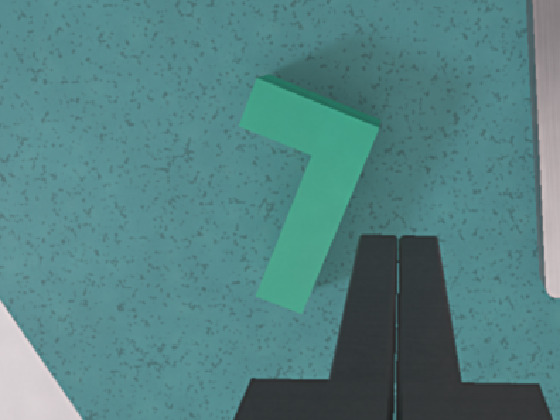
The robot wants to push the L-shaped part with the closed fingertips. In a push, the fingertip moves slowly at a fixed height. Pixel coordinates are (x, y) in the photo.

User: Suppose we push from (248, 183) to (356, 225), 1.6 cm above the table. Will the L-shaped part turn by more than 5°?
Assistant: Yes.

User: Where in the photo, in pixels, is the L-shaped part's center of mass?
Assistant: (311, 182)

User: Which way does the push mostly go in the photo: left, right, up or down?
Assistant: right
